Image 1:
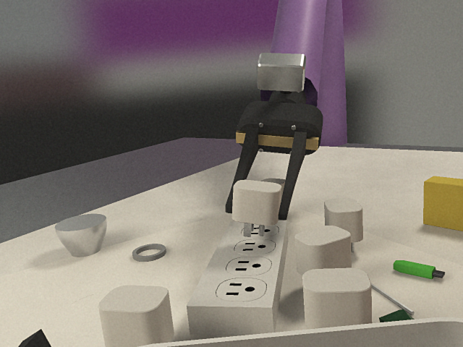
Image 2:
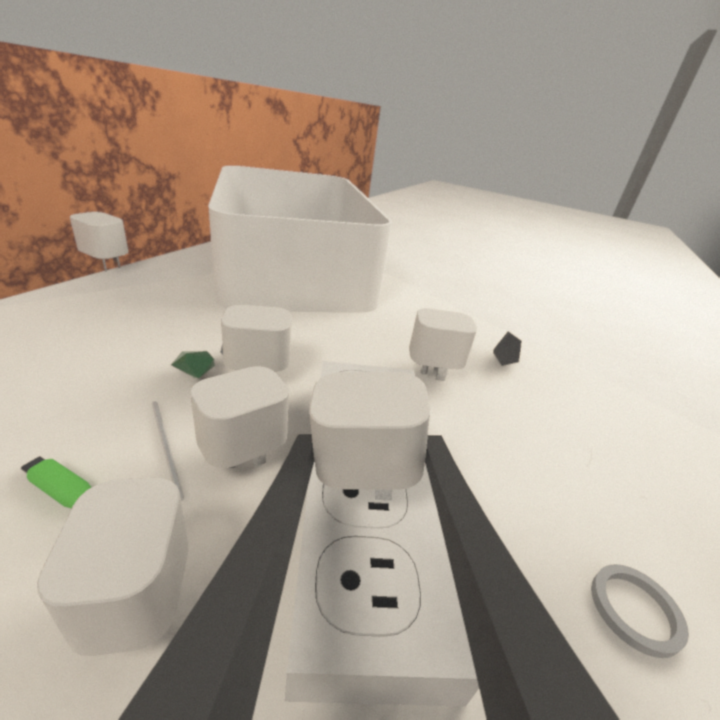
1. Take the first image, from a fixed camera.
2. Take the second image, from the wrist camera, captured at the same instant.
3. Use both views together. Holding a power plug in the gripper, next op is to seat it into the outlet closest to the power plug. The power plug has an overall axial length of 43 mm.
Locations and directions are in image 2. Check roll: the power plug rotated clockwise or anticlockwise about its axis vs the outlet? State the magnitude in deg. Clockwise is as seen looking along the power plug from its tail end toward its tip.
Clockwise, 2 degrees
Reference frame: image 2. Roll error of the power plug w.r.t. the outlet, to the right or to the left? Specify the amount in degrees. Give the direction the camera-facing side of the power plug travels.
Left, 2 degrees
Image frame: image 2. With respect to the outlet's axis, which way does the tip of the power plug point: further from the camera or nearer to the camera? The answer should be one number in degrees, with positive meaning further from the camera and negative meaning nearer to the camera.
2
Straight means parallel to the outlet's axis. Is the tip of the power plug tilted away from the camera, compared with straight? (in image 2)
Yes
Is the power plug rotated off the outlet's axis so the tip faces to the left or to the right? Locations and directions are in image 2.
Right
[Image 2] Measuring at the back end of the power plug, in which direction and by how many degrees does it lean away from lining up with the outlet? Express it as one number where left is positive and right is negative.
+8°
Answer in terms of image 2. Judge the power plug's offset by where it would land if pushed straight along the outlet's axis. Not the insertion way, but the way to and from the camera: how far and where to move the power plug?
3.8 mm farther from the camera
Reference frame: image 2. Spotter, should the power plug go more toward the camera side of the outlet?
No
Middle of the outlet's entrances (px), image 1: x=255, y=246
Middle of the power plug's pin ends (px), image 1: x=254, y=234
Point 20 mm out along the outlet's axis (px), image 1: x=253, y=224
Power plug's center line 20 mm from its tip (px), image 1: x=255, y=212
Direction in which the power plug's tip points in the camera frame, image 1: [-0.05, 0.96, 0.26]
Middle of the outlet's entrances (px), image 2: x=365, y=492
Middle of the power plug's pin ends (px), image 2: x=369, y=485
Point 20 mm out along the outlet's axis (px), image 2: x=372, y=457
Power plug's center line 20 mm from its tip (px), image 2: x=369, y=447
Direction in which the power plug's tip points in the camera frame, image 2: [0.01, 0.84, 0.54]
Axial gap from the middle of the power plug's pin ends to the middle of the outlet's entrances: 9.1 mm
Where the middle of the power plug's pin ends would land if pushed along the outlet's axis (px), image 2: x=366, y=500
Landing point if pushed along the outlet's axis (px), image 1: x=255, y=244
